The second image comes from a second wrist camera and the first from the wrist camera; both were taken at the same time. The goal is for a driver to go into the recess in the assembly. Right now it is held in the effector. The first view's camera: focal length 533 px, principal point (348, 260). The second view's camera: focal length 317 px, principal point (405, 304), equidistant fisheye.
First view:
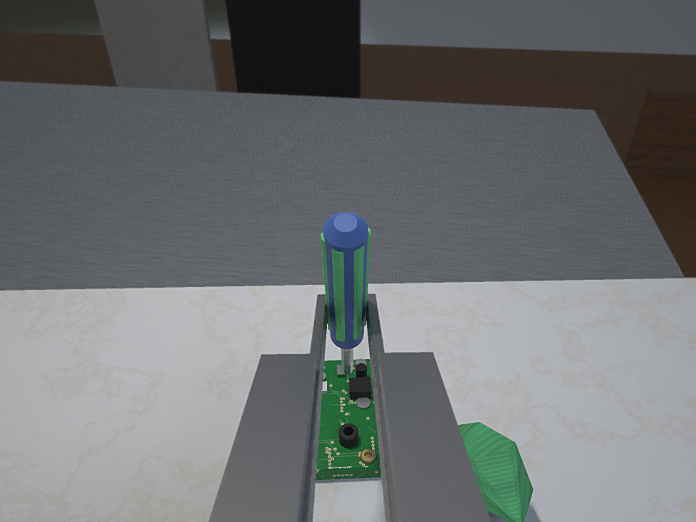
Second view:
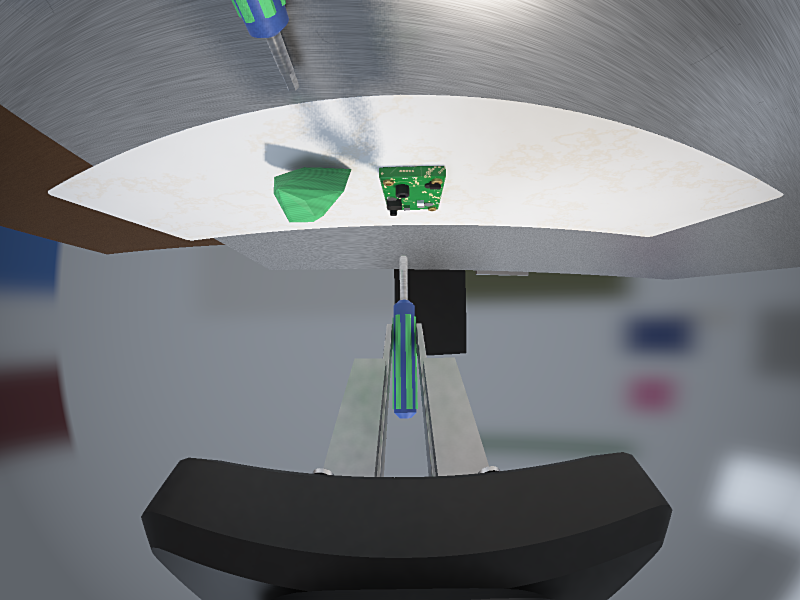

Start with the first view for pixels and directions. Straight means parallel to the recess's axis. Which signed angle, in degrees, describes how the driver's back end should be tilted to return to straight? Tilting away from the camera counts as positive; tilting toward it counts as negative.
+19°
